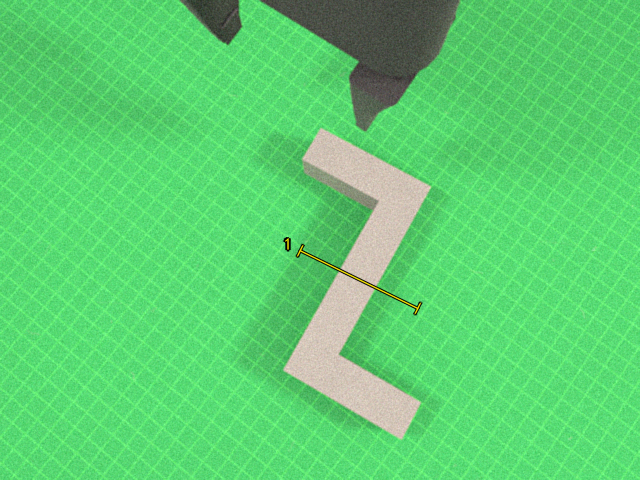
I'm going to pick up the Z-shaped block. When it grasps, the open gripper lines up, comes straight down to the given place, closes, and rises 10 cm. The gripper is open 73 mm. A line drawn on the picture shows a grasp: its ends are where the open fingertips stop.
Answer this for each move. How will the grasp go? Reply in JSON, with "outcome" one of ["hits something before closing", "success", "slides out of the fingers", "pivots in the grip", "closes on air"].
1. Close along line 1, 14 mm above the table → {"outcome": "success"}
